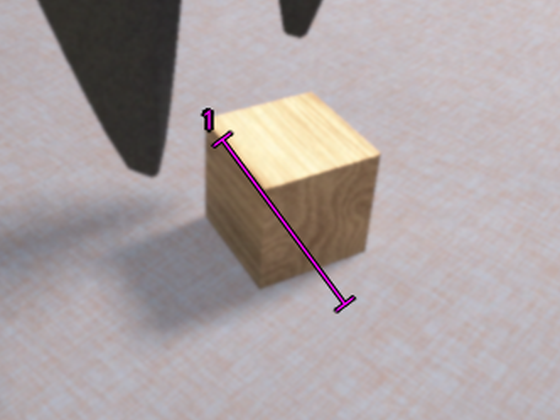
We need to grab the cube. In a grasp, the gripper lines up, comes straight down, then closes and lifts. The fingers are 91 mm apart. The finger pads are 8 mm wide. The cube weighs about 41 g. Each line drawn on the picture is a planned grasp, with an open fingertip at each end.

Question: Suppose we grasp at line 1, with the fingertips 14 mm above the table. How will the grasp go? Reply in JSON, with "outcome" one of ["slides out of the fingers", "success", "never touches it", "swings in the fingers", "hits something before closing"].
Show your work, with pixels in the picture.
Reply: Open fingertips: (222, 139) and (344, 304)
Way in: clear.
The fingers overlap it by 27 mm from their tips.
Width at the pads: 41 mm
Once gripped, the pads press on it head-on.
Weight: about 41 g
Center of mass: (286, 187), 5 mm horizontally from the middle of where it's gripped
The pads can hold that.
Answer: {"outcome": "success"}
